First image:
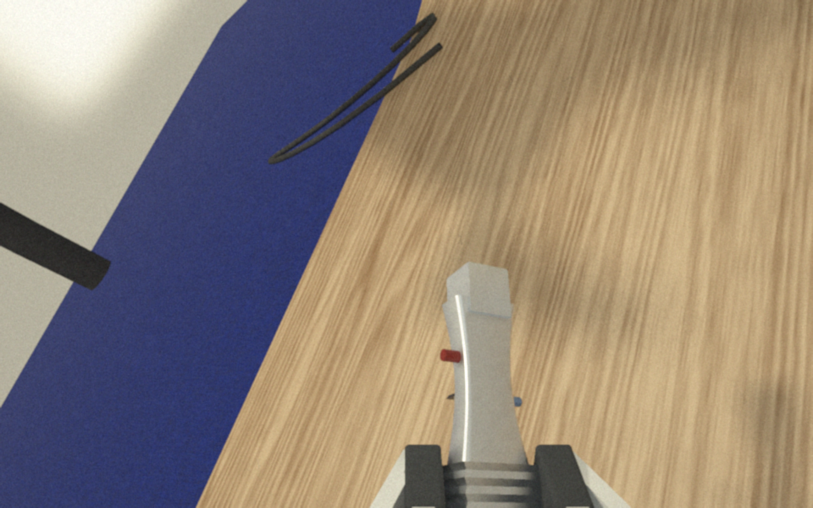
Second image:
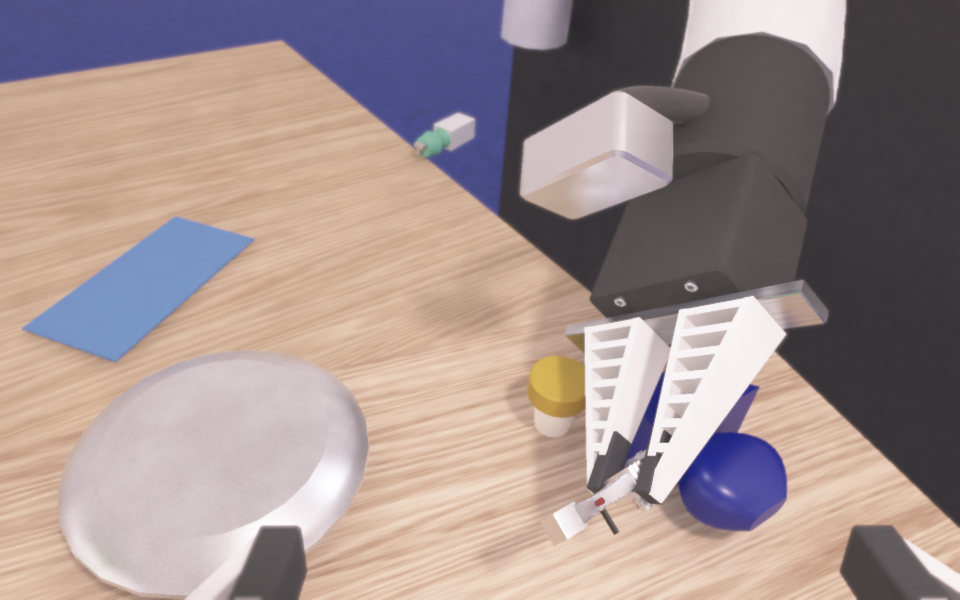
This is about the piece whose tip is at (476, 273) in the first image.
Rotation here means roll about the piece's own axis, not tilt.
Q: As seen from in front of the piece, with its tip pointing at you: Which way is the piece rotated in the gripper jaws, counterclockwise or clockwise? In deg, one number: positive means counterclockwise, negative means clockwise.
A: +24
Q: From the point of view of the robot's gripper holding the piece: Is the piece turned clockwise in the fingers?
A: Yes
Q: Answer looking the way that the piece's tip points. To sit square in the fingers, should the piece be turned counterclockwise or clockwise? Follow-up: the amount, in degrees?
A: Counterclockwise, 24°
